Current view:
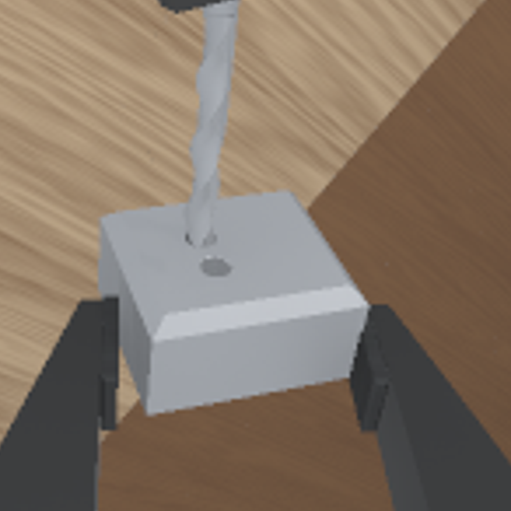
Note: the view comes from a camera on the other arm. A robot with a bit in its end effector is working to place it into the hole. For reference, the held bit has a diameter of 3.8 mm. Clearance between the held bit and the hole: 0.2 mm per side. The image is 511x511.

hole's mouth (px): (215, 266)
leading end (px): (195, 239)
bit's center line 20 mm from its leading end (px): (209, 100)
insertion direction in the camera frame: [-0.02, 0.74, 0.67]
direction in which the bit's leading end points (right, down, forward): [-0.03, 0.78, 0.63]
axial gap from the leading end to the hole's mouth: 5.8 mm
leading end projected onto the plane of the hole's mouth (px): (192, 273)
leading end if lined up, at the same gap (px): (220, 232)
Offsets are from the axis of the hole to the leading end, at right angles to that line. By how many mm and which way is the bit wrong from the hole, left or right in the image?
3.1 mm left
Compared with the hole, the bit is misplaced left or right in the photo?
Left
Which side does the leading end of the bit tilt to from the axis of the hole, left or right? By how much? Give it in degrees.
0°
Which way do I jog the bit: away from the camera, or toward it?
away
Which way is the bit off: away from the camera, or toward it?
toward
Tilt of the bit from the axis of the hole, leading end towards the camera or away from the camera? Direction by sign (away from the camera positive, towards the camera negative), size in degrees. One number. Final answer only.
-3
